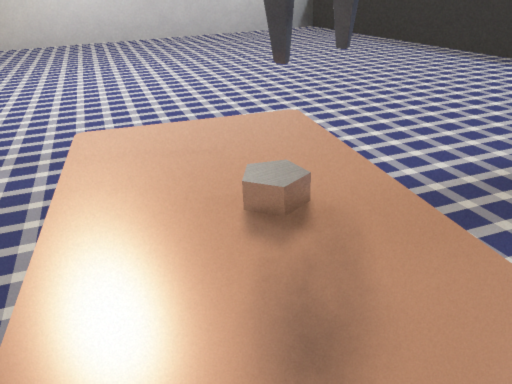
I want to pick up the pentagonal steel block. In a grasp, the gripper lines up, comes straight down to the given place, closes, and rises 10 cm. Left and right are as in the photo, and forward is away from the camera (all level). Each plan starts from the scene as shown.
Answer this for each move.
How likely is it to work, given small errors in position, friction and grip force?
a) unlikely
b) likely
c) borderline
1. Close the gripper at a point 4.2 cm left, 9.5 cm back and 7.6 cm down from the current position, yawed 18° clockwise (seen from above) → b
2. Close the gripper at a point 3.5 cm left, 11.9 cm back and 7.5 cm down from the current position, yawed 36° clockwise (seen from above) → a
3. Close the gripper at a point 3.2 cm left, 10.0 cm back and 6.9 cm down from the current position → b
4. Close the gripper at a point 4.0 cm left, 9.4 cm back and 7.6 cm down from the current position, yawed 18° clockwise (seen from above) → b
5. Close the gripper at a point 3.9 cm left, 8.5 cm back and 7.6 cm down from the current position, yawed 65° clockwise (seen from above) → b
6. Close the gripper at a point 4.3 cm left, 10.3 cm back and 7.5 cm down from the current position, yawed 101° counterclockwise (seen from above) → b
